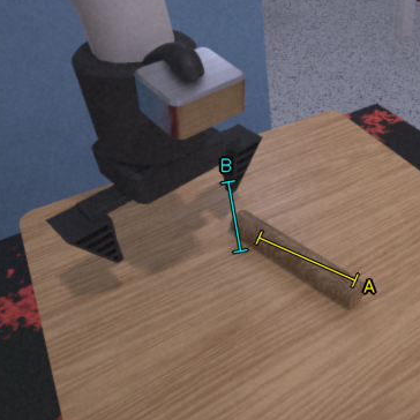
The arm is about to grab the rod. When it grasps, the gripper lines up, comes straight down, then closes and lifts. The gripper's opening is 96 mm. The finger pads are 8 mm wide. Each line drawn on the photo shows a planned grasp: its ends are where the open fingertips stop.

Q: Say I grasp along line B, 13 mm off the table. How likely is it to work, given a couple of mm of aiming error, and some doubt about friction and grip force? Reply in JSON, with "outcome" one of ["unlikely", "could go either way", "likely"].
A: {"outcome": "unlikely"}
